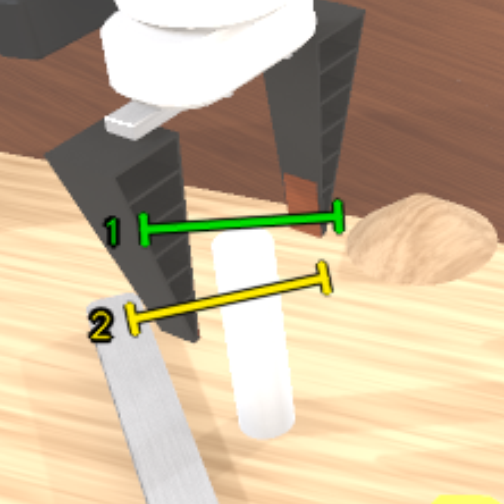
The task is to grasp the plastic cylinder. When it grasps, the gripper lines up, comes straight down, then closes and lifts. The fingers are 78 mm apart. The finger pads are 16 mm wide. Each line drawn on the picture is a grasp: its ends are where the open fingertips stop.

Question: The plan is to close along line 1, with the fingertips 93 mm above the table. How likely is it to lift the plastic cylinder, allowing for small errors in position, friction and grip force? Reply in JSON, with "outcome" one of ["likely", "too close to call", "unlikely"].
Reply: {"outcome": "unlikely"}
